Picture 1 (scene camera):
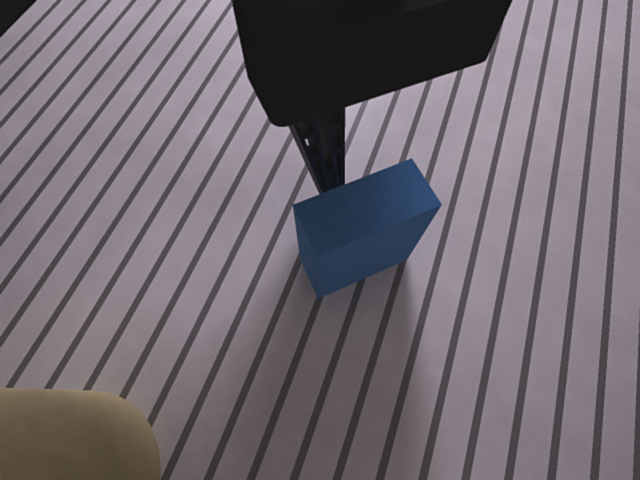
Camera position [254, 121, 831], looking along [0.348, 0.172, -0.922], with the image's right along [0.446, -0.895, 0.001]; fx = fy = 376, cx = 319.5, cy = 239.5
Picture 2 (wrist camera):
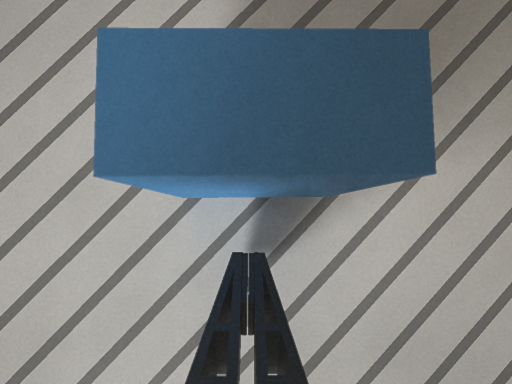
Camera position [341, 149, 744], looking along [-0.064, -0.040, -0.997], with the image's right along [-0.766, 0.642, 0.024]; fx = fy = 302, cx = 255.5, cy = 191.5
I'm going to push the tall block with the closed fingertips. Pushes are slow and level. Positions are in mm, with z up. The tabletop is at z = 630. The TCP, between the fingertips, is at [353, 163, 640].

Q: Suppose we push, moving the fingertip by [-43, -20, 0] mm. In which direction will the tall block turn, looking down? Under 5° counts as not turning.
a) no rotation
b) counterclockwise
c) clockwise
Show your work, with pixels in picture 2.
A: The push goes from [248, 268] to [305, 143].
In picture 2, it goes mostly up.
The center of mass is at [259, 145]. Projected to the push's height, it's at [256, 160].
The push's line passes right of the center of mass.
Pushing up, right of the center of mass, turns it counterclockwise.
Answer: b
